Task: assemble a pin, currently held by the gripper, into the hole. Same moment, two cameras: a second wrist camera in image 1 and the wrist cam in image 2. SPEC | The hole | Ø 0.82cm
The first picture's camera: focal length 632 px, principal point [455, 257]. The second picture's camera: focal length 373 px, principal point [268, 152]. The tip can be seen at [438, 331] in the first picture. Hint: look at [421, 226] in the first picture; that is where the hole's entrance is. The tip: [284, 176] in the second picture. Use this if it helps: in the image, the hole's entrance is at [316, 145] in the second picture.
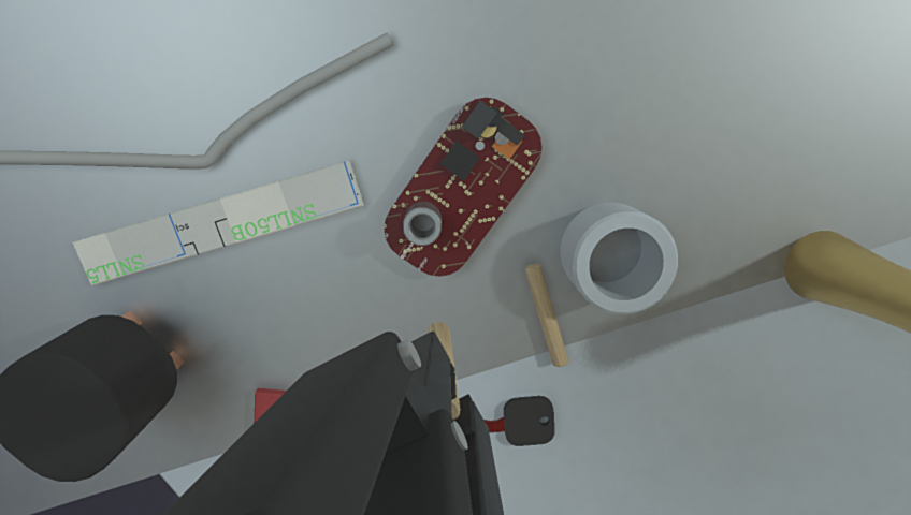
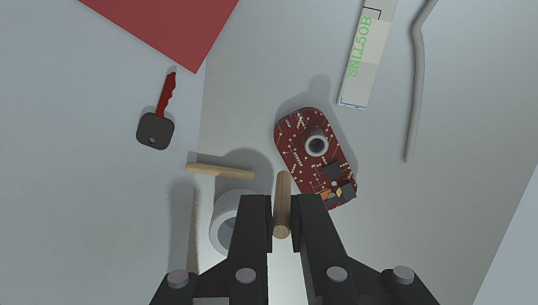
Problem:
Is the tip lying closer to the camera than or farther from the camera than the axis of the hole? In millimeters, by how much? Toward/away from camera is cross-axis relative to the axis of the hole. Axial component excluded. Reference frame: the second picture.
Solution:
10.0 mm closer
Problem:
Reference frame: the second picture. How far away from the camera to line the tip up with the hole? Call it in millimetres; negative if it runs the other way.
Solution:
10.0
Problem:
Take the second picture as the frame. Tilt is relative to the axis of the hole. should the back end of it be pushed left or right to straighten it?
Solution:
right
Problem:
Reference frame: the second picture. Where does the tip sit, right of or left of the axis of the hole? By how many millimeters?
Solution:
18.8 mm left
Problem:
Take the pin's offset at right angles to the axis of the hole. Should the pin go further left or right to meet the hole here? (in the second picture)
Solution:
right
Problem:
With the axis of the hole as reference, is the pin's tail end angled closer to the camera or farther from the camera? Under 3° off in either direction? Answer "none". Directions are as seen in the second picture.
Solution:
none
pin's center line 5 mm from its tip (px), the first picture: [439, 339]
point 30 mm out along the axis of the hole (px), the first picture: [418, 244]
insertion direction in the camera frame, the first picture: [-0.02, -0.22, 0.98]
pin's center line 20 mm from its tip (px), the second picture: [282, 199]
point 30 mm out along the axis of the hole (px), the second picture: [325, 168]
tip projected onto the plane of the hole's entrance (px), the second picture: [278, 138]
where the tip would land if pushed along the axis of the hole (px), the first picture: [439, 285]
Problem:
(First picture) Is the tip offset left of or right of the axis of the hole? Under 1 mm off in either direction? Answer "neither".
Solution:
right
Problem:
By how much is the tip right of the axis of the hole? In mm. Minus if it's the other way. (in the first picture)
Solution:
5.7
